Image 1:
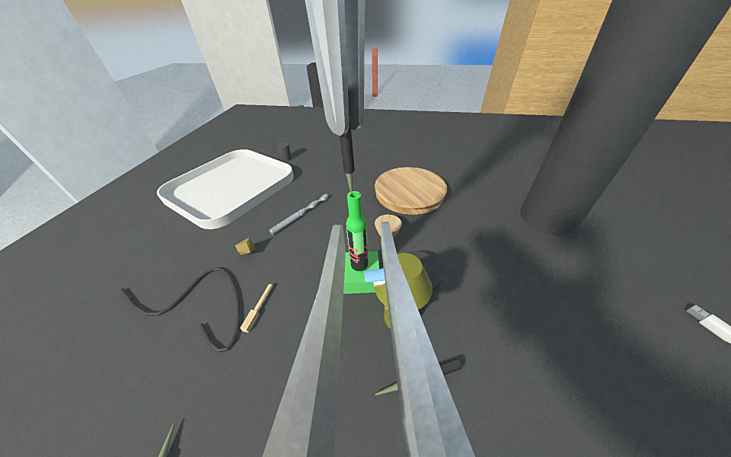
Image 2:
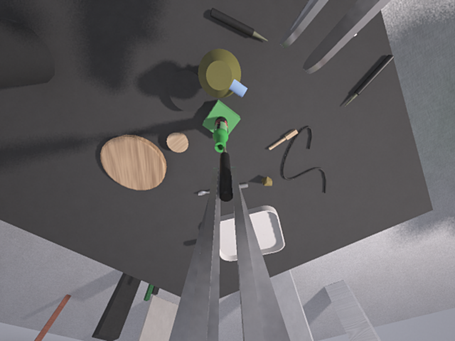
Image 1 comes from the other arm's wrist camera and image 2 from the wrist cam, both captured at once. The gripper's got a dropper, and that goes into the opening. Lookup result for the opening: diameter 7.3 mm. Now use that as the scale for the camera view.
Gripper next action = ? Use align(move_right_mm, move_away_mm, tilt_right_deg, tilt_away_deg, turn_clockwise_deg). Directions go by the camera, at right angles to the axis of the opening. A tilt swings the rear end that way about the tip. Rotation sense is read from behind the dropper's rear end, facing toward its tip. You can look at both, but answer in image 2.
align(-4.4, 3.4, -1, -1, 0)
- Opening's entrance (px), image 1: (353, 195)
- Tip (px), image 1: (351, 193)
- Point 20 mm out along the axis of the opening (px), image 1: (352, 175)
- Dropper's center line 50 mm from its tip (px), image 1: (345, 137)
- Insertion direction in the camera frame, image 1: [0.03, 0.72, 0.69]
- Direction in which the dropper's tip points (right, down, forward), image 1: [0.05, 0.72, 0.69]
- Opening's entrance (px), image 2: (220, 147)
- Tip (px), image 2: (224, 146)
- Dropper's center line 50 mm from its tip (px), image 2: (225, 171)
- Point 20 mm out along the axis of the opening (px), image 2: (219, 155)
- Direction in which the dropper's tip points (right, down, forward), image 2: [-0.03, -0.53, 0.85]
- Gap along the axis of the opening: 5.4 mm
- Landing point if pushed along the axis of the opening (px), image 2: (224, 144)
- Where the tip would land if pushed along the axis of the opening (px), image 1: (352, 198)
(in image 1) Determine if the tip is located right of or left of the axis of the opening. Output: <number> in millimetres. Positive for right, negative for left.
-2.0
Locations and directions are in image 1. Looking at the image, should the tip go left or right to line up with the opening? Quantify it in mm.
Right, 2.0 mm
